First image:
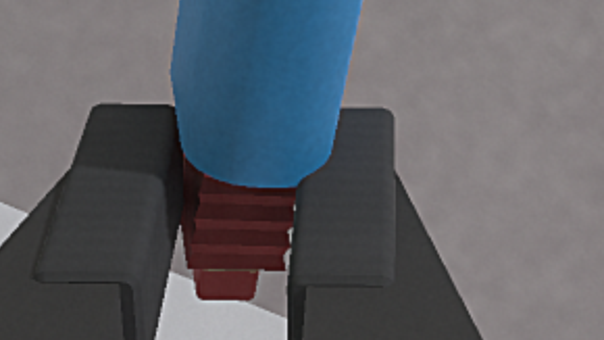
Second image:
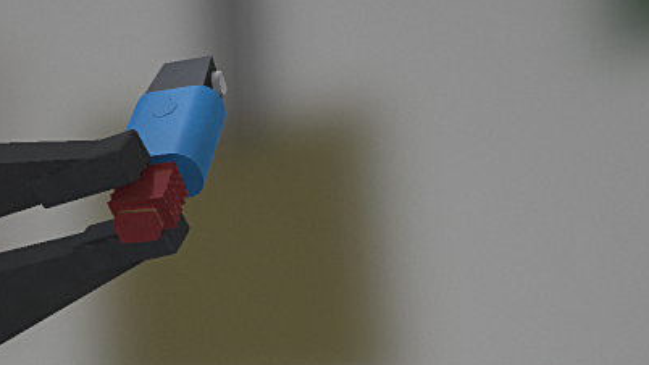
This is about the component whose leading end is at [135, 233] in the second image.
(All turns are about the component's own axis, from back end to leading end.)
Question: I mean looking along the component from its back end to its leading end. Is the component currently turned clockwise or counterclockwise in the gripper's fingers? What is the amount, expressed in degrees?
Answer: counterclockwise, 12°
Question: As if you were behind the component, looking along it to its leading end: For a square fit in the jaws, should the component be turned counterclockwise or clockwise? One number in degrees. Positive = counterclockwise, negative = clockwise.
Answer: -12
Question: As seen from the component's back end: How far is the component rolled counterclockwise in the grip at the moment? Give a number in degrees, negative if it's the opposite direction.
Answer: 12
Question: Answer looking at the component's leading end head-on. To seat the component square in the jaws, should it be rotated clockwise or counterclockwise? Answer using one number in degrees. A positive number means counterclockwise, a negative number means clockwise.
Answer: 12
